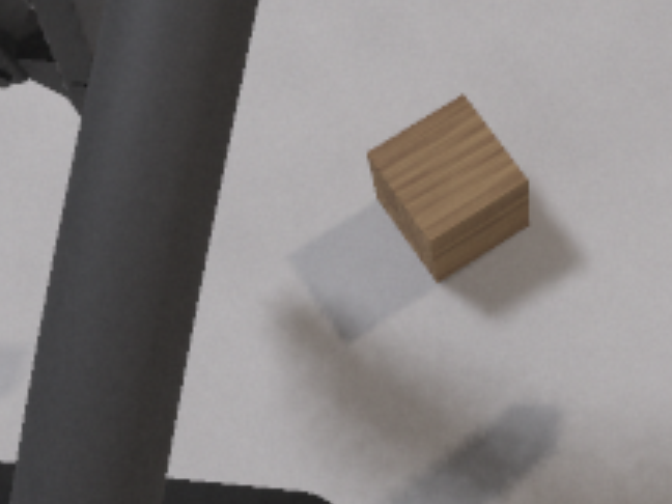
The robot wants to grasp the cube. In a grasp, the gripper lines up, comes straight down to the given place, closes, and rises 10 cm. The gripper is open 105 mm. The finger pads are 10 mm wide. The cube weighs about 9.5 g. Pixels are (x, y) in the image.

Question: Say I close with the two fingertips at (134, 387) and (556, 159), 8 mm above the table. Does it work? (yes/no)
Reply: yes
